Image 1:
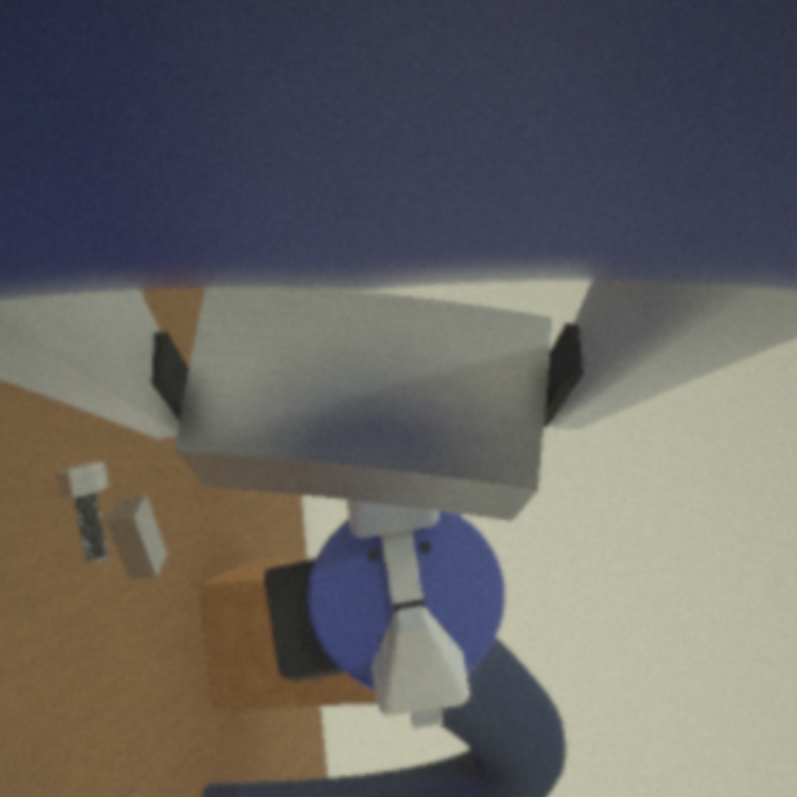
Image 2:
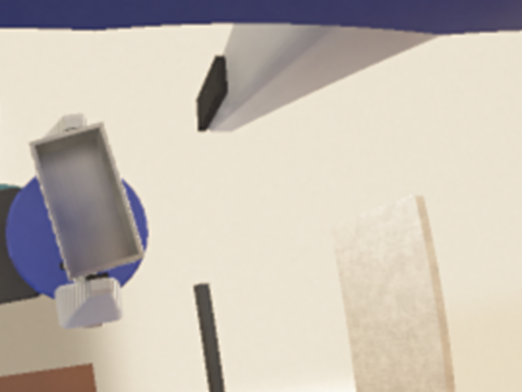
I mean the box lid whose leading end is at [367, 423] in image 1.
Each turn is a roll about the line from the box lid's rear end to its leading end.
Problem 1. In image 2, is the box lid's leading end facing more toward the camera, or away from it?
toward
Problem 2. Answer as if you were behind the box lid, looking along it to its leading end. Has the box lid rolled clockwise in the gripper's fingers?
yes
